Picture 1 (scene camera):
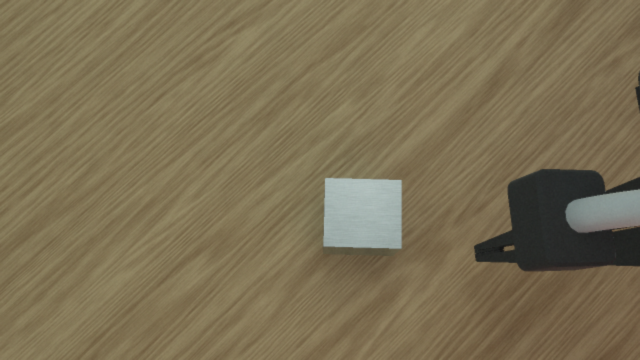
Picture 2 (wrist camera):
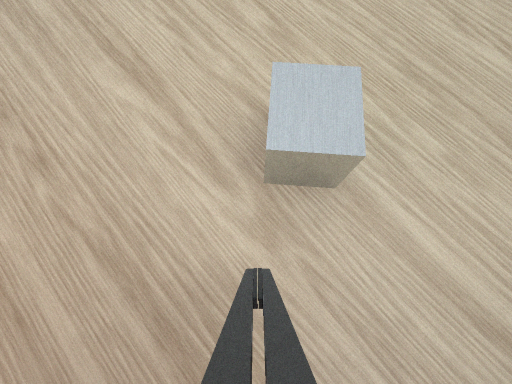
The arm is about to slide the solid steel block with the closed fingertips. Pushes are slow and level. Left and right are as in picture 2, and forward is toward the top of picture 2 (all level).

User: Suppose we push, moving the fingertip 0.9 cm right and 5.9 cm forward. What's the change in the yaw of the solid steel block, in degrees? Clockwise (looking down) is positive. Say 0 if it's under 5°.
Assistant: 9
